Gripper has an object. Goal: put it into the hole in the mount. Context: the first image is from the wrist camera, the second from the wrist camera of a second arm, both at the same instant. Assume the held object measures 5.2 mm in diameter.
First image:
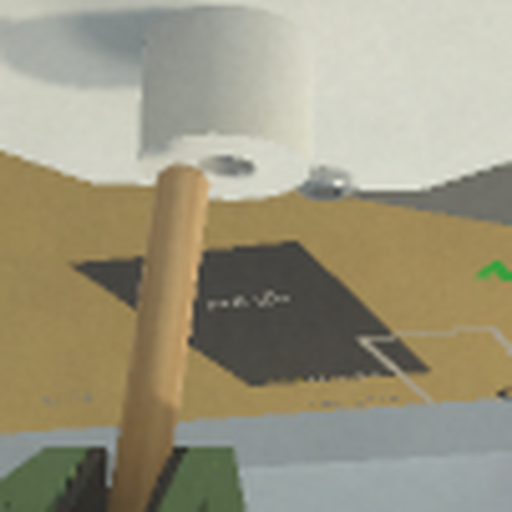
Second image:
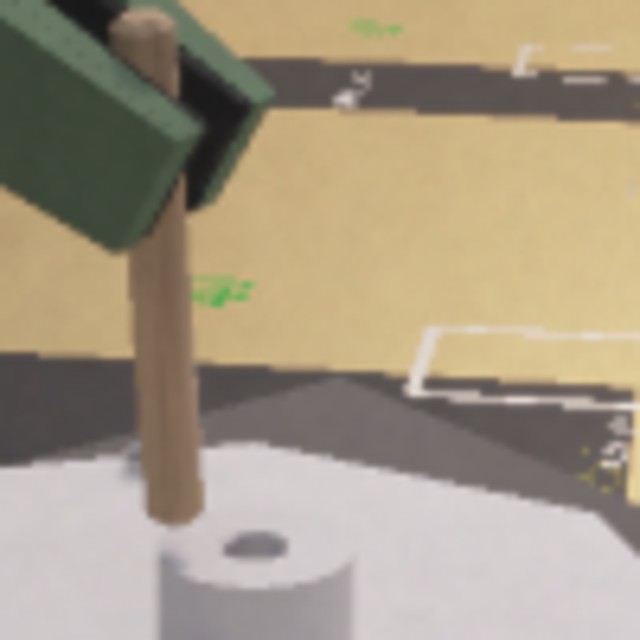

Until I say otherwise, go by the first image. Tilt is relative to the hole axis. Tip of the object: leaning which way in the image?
Right
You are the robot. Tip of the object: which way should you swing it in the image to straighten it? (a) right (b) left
b
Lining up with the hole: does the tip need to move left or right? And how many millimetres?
Right, 3.9 mm
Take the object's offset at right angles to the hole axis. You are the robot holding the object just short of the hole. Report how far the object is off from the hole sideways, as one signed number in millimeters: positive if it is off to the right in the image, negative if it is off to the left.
-3.9 mm
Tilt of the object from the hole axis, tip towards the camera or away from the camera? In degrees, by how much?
Towards, 0.7°
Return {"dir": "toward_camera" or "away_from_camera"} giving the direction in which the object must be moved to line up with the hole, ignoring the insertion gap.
{"dir": "away_from_camera"}
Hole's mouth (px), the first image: (224, 168)
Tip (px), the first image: (184, 170)
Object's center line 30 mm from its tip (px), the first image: (141, 472)
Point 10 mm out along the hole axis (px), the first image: (221, 261)
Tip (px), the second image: (175, 518)
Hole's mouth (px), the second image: (254, 545)
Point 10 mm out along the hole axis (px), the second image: (254, 438)
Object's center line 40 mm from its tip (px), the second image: (145, 74)
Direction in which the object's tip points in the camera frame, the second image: [0.05, 0.90, 0.43]
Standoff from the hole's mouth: 2.7 mm
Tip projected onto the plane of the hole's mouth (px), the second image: (176, 546)
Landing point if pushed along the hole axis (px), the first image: (185, 144)
